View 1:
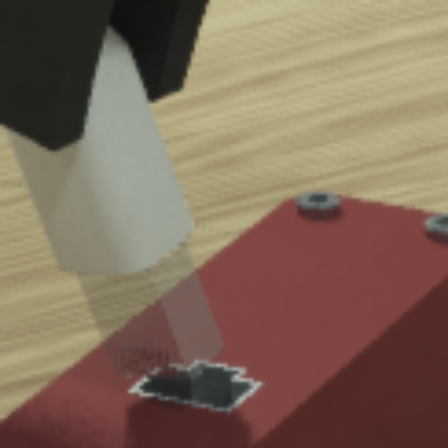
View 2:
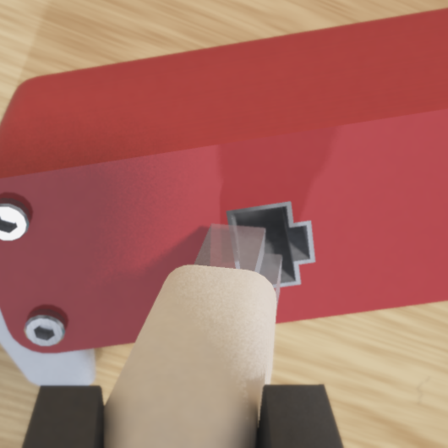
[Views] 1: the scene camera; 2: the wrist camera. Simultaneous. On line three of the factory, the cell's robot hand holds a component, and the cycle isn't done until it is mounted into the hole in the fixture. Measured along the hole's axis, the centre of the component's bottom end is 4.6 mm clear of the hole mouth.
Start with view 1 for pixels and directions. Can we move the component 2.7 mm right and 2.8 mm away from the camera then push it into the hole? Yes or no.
No. Tilt the component's back end 16 degrees right, pivoting on its tip. Turn it 10 degrees counterclockwise, as seen from its back end. Then make that move, and push it straight in.
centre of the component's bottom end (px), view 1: (170, 363)
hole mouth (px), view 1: (195, 387)
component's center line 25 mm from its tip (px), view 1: (98, 172)
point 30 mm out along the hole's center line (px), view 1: (184, 144)
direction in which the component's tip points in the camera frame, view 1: [0.30, 0.87, 0.38]
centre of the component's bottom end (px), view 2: (236, 268)
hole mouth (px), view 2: (264, 248)
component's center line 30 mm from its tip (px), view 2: (194, 408)
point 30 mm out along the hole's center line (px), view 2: (292, 427)
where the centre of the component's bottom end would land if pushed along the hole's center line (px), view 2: (234, 247)
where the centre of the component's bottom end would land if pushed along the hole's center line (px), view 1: (172, 399)
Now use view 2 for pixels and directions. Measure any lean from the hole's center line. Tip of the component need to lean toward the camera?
Yes
